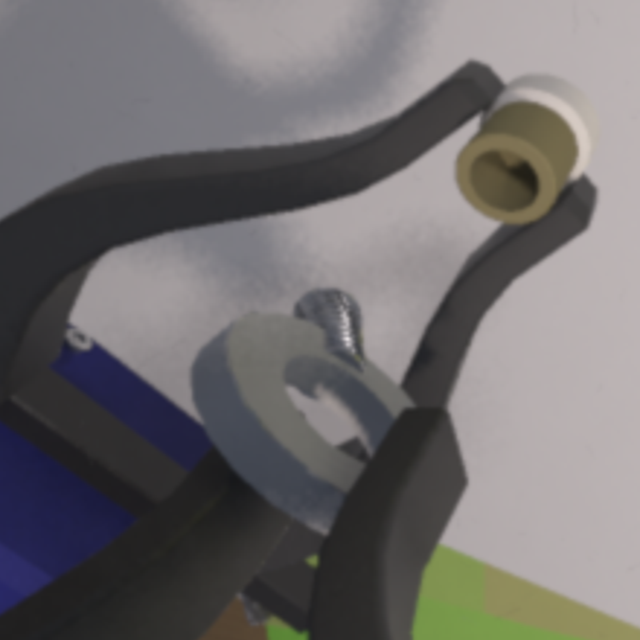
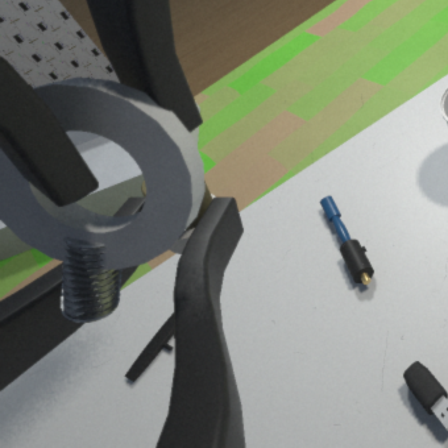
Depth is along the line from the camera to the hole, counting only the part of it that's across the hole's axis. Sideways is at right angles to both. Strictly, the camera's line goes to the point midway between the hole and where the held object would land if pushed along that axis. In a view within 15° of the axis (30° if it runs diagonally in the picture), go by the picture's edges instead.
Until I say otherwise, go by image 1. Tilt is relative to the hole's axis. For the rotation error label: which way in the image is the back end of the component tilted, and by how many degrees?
Right, 20°
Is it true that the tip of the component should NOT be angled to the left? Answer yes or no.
yes
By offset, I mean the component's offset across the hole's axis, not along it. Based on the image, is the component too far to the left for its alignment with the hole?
Yes
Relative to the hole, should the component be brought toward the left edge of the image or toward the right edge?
It should be brought toward the right edge.
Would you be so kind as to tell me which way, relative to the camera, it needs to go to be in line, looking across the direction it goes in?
Toward the camera
